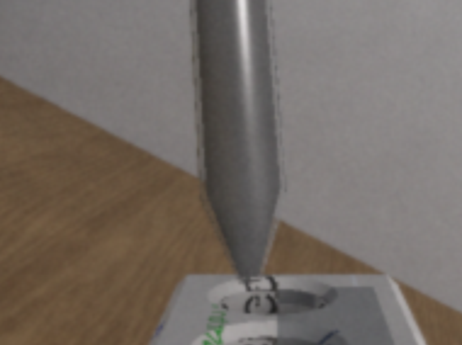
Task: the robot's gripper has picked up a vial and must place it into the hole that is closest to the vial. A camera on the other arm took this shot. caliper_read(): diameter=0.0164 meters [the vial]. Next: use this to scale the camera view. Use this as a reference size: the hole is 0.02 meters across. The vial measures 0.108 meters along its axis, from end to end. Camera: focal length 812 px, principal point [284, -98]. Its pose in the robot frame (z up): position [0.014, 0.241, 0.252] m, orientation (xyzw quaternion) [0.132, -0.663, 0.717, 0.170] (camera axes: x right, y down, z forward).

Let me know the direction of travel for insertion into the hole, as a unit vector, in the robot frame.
[-0.41, 0.12, -0.91]

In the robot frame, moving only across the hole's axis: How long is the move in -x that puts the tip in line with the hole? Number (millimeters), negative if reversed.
3.8

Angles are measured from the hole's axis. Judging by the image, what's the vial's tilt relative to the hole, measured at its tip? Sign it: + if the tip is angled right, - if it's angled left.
5°

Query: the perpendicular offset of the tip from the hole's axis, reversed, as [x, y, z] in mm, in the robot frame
[-3.8, 0.4, 1.8]

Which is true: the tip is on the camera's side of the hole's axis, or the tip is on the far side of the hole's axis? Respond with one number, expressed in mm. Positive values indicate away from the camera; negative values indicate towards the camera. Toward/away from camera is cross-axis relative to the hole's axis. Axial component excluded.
0.2

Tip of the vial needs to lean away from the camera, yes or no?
Yes
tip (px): [249, 281]
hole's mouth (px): [273, 293]
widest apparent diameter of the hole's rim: 111 px
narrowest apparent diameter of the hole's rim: 32 px
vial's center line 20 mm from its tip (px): [241, 165]
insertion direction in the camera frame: [0.00, 0.98, -0.18]
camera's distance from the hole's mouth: 16.3 cm
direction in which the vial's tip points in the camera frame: [0.09, 0.95, -0.30]
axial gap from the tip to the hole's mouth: 2.1 mm
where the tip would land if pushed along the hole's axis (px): [249, 293]
